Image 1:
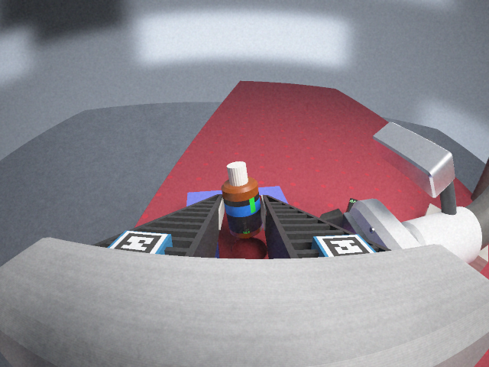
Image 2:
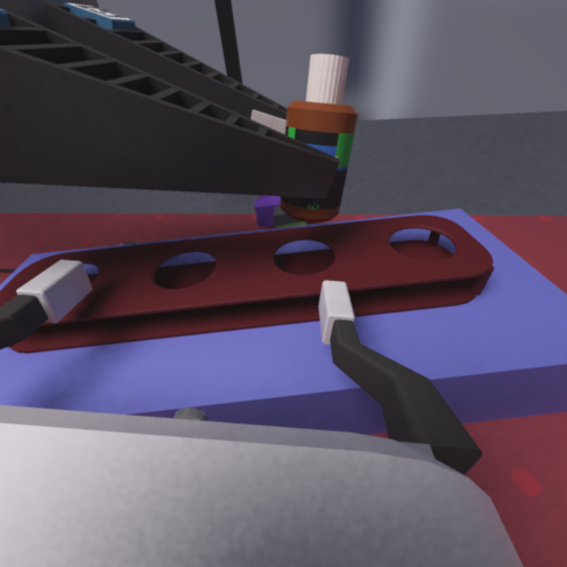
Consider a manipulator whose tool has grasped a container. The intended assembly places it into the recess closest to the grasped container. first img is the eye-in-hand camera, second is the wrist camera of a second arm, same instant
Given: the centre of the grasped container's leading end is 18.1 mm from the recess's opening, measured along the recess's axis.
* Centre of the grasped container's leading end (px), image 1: (246,229)
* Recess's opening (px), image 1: (249,248)
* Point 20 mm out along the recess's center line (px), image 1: (250,230)
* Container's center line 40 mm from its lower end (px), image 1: (238,179)
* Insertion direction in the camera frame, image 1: [-0.02, 0.84, 0.54]
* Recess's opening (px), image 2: (303,254)
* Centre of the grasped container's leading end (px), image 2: (308,213)
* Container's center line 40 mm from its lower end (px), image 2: (324,95)
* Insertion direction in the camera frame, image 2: [0.07, 0.75, 0.66]
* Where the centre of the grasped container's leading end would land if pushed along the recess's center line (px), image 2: (309,250)
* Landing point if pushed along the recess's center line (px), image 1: (245,246)

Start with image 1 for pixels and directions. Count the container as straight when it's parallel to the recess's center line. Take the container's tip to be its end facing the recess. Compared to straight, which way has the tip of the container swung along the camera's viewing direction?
Toward the camera

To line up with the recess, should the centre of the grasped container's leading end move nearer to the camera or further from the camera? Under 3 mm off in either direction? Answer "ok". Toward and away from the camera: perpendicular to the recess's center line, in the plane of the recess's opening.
ok

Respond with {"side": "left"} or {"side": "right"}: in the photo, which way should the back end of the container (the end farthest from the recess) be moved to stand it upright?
{"side": "right"}

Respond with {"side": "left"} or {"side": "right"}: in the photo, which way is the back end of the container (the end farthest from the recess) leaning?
{"side": "left"}
